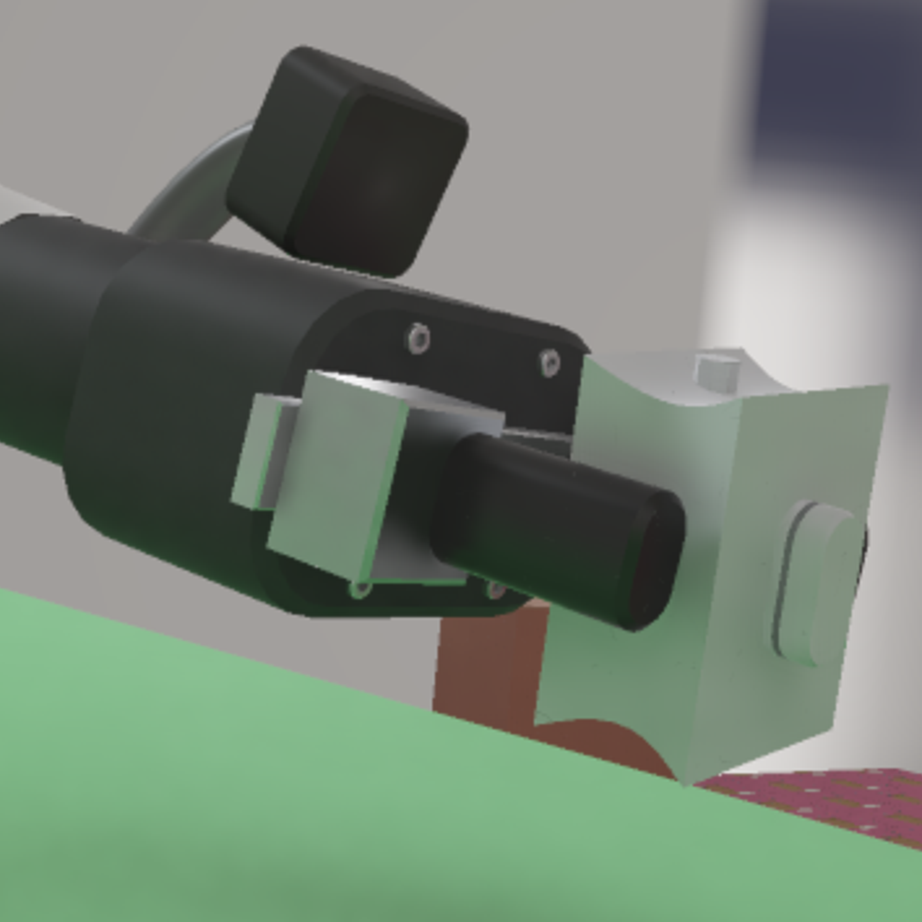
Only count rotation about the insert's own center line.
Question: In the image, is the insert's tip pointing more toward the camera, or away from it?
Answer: toward
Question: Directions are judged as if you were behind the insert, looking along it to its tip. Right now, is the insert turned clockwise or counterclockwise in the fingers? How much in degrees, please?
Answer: clockwise, 9 deg
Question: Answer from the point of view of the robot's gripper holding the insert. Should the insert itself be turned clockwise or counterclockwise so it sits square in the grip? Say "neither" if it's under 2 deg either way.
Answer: counterclockwise
